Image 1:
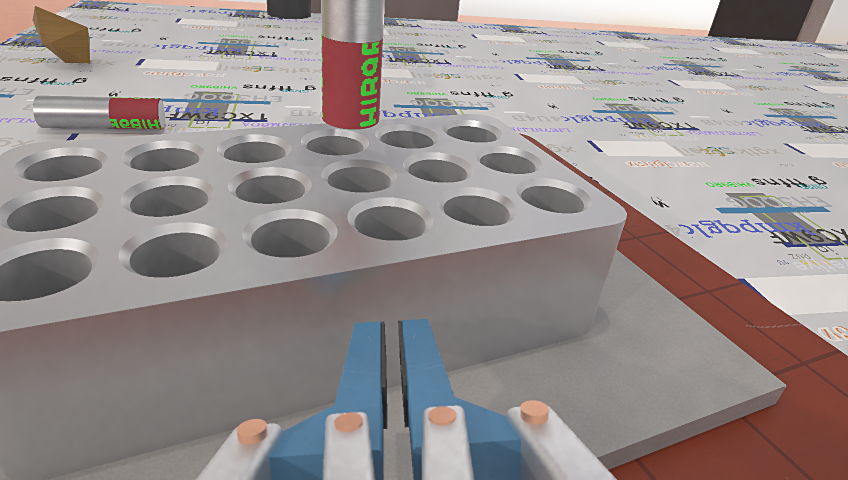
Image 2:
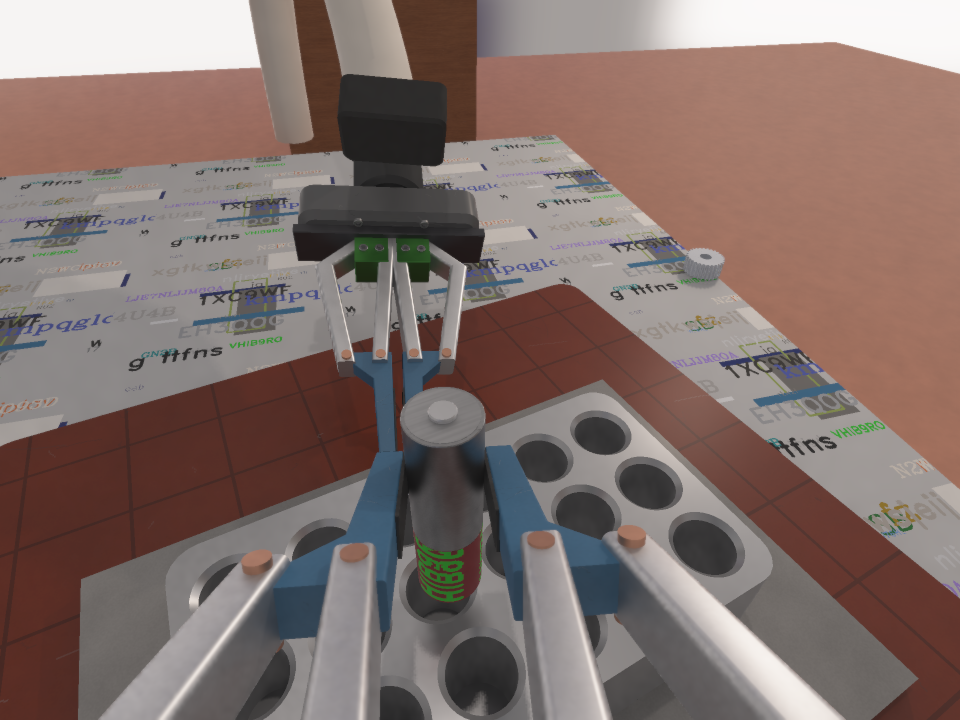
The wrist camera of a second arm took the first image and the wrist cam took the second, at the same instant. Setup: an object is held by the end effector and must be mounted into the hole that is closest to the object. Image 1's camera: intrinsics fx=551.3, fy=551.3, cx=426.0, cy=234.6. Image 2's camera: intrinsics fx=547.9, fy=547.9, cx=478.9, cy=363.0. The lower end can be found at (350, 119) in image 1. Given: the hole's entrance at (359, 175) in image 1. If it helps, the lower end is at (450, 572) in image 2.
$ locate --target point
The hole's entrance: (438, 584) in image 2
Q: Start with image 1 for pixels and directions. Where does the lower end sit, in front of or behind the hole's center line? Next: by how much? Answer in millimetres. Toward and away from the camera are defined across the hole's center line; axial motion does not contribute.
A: 6 mm behind
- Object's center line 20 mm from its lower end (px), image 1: (351, 56)
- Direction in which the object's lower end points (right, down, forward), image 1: [-0.09, 0.85, 0.52]
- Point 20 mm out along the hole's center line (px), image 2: (435, 550)
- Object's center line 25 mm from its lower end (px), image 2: (447, 522)
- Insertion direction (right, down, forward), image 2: [-0.01, 0.77, 0.64]
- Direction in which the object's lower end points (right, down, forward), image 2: [-0.01, 0.77, 0.64]
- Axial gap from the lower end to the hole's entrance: 17 mm
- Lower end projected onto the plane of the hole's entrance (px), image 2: (451, 600)
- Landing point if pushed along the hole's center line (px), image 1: (349, 167)
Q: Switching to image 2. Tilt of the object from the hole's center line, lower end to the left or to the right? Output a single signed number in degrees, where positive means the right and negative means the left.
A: 0.0
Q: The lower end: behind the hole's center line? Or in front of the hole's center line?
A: In front
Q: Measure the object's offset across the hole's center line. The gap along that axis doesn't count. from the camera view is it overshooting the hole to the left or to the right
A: to the right
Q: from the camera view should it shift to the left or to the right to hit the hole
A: to the left
